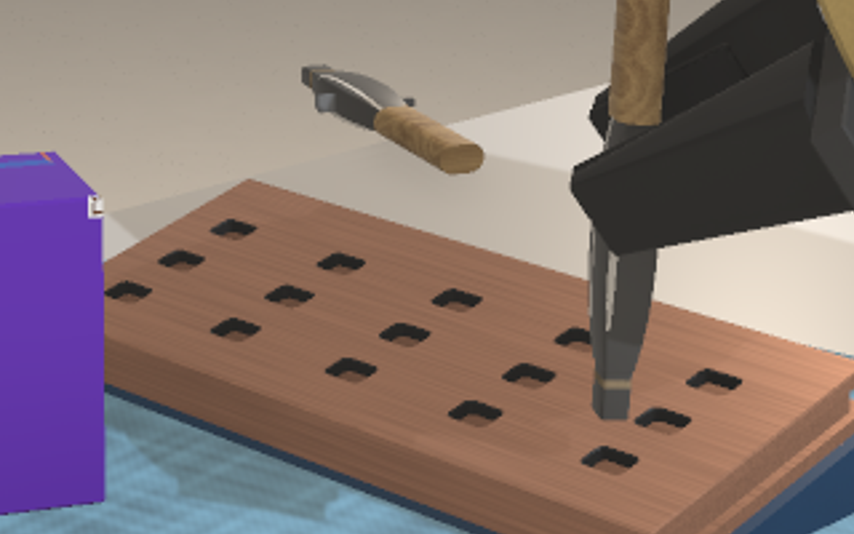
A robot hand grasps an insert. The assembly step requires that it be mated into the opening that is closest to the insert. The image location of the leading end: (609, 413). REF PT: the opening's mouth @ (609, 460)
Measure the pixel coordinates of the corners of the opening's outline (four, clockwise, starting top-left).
(579, 461), (601, 445), (640, 458), (618, 475)
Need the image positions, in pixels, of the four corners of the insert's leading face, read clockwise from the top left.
(590, 407), (618, 407), (629, 420), (600, 420)
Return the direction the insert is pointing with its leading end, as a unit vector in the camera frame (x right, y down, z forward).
[-0.06, 0.96, 0.27]
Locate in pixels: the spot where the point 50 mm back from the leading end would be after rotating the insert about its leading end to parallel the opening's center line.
(579, 149)
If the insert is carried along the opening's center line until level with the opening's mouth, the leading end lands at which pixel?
(614, 454)
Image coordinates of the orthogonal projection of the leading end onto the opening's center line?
(605, 419)
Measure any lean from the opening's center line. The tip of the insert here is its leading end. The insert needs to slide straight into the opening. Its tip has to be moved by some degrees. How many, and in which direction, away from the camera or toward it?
13.5 degrees, away from the camera.
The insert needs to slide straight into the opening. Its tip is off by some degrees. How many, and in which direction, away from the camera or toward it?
13.5 degrees, toward the camera.
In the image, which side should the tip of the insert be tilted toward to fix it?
Right
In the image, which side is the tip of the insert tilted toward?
Left
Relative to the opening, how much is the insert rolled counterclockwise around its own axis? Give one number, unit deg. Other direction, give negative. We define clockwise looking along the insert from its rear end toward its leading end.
-37.3
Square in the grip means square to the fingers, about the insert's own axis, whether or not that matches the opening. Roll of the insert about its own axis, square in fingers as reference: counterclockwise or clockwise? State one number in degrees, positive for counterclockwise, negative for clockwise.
+20.1
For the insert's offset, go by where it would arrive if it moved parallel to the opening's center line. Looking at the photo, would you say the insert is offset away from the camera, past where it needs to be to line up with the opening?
Yes
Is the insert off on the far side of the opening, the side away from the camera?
Yes
